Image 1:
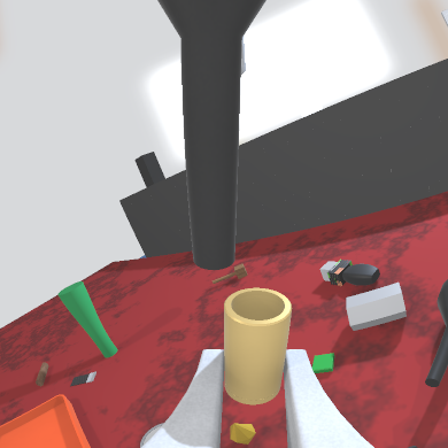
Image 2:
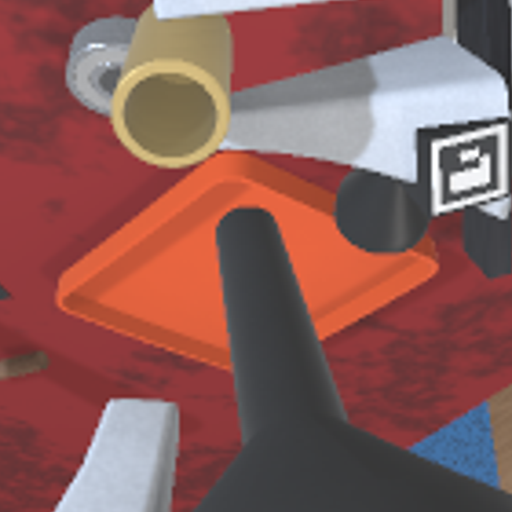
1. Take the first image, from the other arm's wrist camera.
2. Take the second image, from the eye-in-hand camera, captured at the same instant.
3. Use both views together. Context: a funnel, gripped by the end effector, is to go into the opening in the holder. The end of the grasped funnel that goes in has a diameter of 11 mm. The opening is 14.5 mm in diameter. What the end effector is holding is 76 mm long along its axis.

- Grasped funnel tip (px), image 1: (214, 258)
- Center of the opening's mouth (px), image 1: (258, 304)
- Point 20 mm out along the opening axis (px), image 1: (261, 236)
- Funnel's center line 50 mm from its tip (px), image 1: (211, 5)
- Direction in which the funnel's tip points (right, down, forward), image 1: [0.00, 0.97, 0.26]
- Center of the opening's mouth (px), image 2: (170, 116)
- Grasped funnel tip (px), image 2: (247, 232)
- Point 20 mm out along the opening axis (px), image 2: (159, 177)
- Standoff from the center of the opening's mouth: 19 mm
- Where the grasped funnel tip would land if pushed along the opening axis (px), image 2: (246, 170)
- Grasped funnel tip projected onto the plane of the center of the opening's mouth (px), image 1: (215, 327)
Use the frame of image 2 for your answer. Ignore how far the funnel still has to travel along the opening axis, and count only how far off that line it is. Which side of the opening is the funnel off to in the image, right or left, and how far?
Right, 12 mm
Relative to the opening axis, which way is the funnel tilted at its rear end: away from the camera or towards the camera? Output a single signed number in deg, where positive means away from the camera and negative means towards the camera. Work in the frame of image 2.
-1
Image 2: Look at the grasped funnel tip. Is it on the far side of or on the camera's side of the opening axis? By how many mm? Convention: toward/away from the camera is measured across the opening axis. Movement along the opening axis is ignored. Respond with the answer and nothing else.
Far side, 8 mm
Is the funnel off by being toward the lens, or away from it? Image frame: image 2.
Away from the lens, 8 mm.
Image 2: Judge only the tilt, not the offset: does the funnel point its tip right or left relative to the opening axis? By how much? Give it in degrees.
Left, 6°
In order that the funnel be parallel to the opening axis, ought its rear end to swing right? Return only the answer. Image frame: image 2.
No
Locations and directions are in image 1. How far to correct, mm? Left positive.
-11 mm
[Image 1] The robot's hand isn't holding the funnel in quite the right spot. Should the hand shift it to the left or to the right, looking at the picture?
It should shift it to the right.
